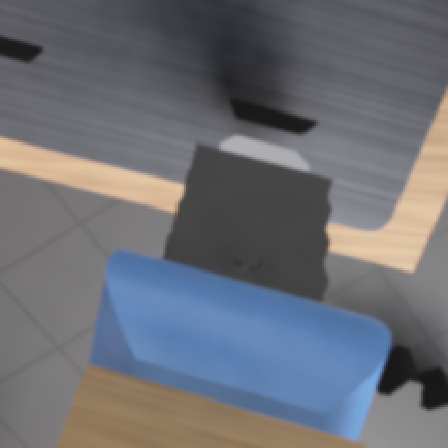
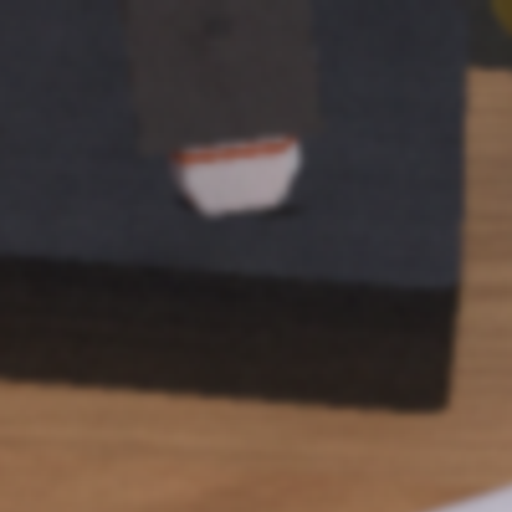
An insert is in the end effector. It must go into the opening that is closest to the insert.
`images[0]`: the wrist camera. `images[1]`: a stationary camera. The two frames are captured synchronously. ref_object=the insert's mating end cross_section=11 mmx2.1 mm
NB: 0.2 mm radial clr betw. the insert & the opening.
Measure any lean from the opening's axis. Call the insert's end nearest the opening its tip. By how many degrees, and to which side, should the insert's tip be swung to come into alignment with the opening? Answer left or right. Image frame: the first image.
11 degrees, left
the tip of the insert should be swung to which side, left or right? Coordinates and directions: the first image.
left
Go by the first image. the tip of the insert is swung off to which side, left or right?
right
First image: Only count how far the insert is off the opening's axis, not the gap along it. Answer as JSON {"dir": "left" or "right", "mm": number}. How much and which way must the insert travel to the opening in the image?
{"dir": "right", "mm": 1}
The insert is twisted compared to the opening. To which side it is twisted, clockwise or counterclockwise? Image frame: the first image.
Counterclockwise
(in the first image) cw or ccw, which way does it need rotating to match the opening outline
cw
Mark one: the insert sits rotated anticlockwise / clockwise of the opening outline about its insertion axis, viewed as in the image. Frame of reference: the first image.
anticlockwise
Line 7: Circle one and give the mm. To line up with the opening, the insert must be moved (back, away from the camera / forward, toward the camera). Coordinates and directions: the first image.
Forward, toward the camera, 3 mm
